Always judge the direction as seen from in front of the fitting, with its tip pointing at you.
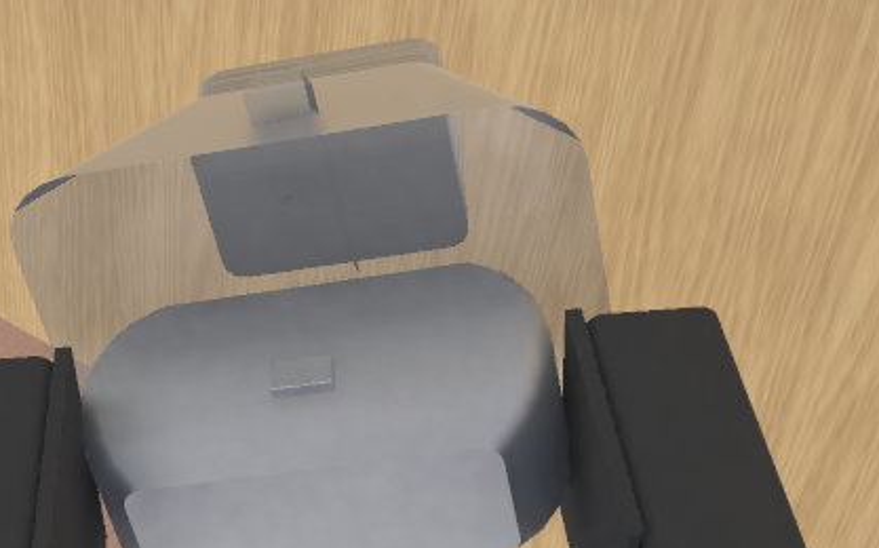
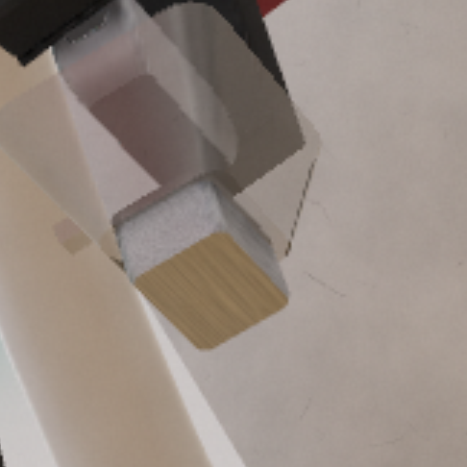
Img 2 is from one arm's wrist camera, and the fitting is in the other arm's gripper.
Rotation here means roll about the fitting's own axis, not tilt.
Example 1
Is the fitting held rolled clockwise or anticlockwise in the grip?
clockwise
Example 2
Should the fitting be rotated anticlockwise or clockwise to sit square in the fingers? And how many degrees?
anticlockwise, 8°
